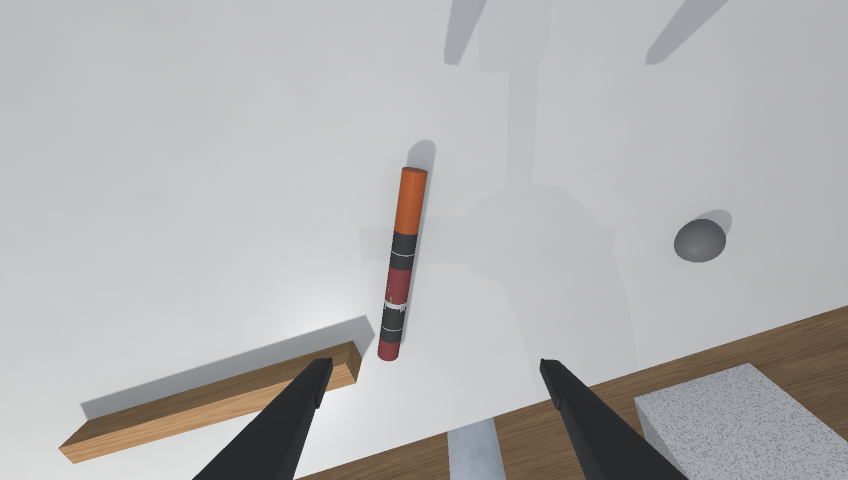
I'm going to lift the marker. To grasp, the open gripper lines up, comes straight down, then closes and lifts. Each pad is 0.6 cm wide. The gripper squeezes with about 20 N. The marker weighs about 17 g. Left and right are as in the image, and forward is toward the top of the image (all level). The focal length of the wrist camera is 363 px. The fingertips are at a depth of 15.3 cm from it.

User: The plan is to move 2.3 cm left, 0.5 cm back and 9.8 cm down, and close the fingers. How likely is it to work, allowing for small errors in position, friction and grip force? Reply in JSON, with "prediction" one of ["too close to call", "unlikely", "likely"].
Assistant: {"prediction": "too close to call"}

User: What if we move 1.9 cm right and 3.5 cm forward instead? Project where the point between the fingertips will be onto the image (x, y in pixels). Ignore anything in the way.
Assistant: (487, 290)

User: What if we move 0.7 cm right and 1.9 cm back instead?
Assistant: (450, 399)
